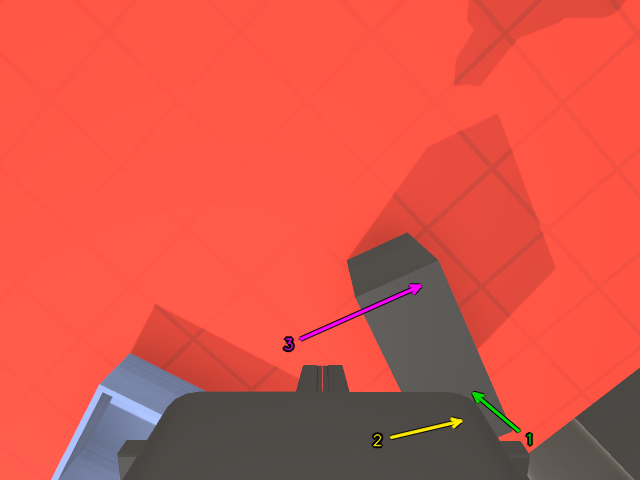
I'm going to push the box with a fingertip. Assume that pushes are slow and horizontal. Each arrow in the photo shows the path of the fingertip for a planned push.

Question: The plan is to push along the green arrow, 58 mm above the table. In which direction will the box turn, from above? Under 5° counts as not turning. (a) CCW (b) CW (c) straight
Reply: c
